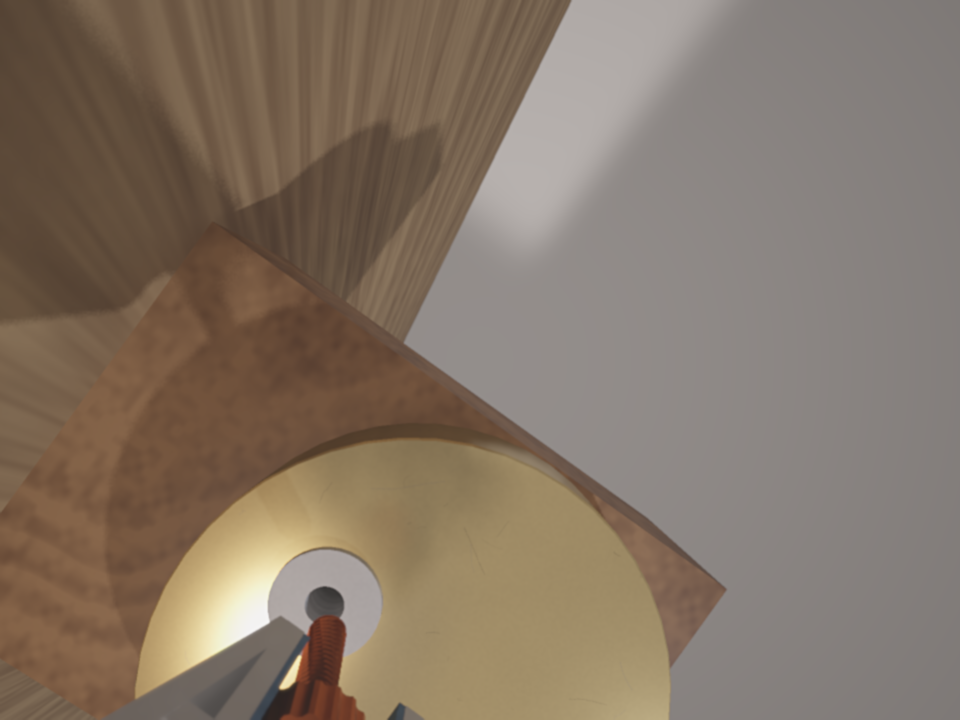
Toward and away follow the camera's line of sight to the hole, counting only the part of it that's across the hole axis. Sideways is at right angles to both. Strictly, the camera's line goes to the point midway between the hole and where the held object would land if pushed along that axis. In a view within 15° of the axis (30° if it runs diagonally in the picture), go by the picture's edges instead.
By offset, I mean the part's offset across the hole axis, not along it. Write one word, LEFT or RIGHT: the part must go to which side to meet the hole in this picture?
LEFT
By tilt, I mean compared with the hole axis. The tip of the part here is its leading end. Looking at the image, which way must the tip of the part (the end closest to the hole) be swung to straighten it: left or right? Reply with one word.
right
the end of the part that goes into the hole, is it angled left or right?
left
